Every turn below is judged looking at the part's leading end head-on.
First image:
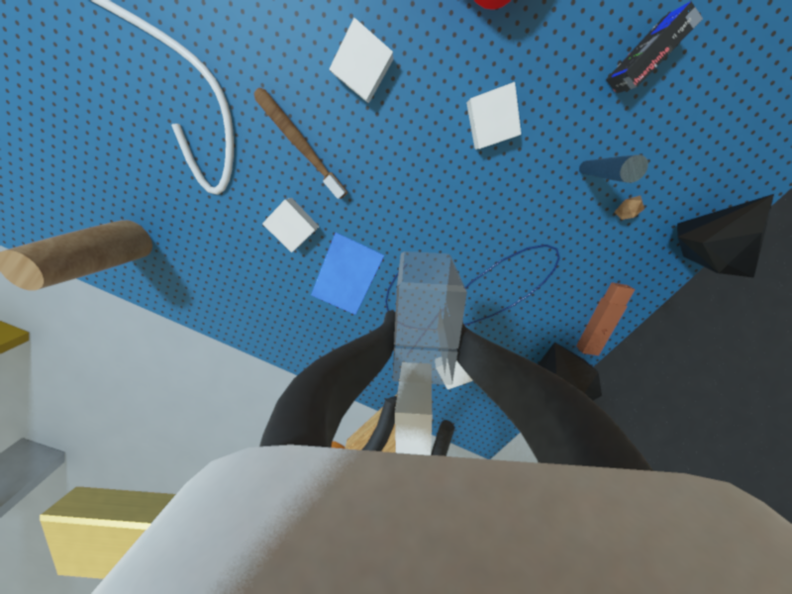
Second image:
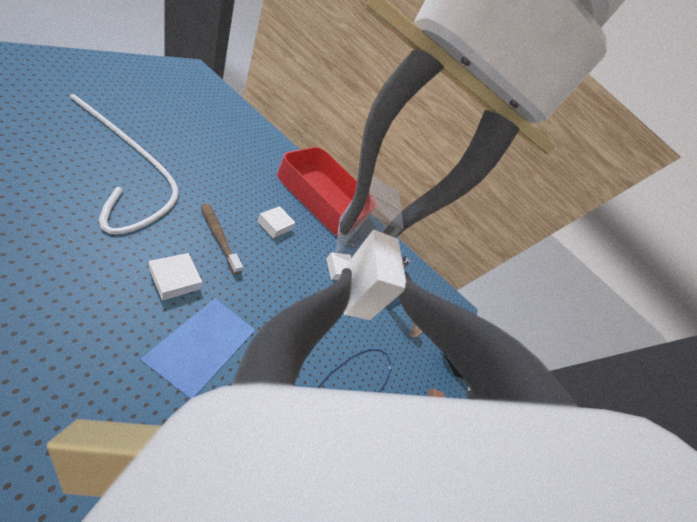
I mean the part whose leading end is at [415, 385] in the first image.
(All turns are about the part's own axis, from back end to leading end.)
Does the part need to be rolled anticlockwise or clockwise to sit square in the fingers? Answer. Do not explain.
clockwise
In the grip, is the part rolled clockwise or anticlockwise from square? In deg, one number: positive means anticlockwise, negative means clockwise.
25
